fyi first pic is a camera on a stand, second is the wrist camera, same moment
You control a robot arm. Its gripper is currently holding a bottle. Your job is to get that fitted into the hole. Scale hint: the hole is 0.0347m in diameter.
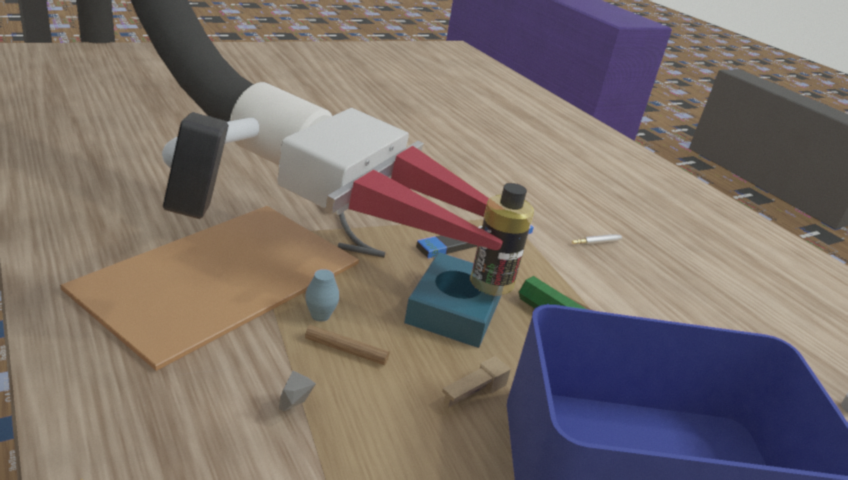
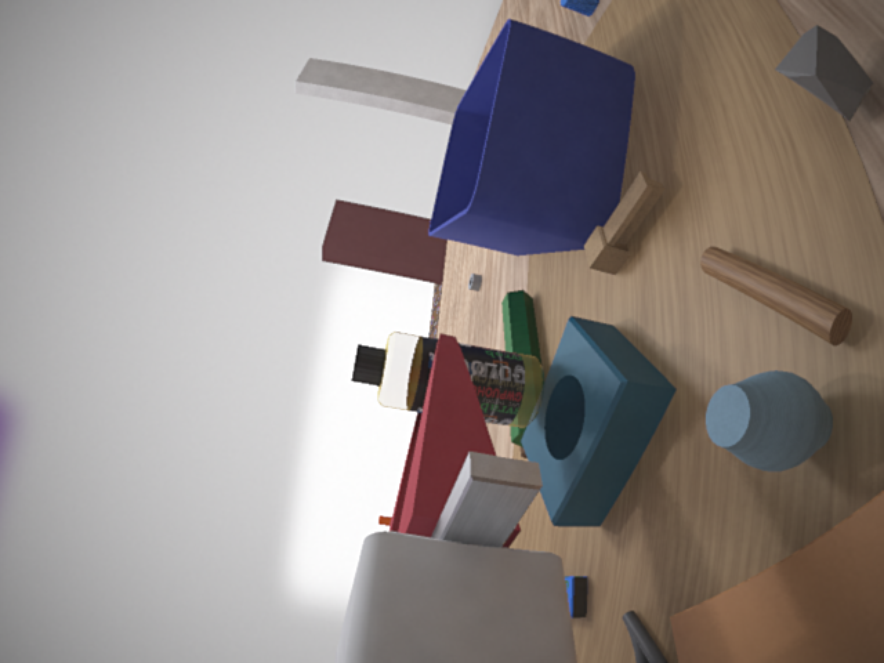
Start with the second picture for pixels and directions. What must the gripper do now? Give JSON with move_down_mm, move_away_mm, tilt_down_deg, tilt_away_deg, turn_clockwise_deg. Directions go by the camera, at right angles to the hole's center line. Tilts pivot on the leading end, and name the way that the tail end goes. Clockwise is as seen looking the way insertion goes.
{"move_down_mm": 8.6, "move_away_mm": -21.2, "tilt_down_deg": 0, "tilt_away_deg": 0, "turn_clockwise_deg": 0}
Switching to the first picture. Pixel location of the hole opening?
[458, 284]
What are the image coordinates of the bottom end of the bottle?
[491, 283]
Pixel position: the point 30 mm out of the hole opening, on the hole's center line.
[466, 249]
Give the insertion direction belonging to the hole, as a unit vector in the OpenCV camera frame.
[-0.15, 0.84, 0.52]
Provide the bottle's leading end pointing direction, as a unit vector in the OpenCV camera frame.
[-0.15, 0.84, 0.52]
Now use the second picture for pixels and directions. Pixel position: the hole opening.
[563, 417]
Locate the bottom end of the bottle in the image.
[531, 392]
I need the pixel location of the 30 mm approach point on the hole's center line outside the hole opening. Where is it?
[493, 408]
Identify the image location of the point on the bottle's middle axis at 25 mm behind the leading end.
[477, 384]
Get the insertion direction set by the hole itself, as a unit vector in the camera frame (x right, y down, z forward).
[0.96, 0.19, 0.19]
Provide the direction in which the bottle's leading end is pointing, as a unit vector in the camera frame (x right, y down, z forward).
[0.96, 0.19, 0.19]
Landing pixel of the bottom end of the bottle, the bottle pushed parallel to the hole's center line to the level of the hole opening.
[544, 394]
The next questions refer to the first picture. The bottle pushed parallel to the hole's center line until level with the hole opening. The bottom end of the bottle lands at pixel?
[489, 291]
